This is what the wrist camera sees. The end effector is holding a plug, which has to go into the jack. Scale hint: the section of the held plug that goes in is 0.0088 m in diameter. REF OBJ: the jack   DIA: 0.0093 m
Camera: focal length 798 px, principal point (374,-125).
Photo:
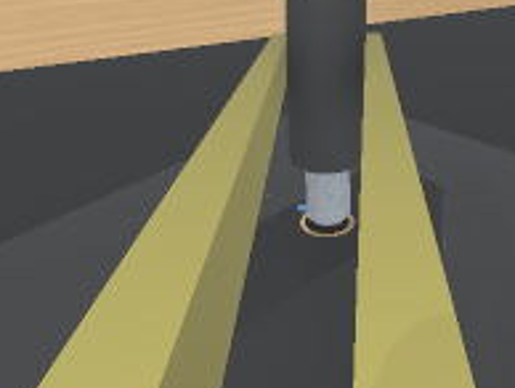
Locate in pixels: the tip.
(328,217)
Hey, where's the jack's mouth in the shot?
(327,221)
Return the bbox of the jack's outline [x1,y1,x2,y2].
[304, 209, 349, 234]
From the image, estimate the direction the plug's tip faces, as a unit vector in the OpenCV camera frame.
[0.00, 0.99, 0.17]
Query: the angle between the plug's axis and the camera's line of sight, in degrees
57 degrees
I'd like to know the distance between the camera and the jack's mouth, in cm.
17.9 cm
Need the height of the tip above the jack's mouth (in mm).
2.3 mm
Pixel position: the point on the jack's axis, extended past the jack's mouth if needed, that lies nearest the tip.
(327,210)
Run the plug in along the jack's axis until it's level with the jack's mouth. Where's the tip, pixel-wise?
(328,228)
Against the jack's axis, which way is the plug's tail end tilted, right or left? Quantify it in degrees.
Left, 1 degree
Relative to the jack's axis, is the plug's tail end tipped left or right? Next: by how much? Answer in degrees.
Left, 1 degree
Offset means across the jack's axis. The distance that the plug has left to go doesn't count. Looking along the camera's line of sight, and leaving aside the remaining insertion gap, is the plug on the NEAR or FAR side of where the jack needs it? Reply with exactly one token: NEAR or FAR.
NEAR
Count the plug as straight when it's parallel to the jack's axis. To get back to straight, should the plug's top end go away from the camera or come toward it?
Away
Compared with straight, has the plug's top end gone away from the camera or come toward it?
Toward
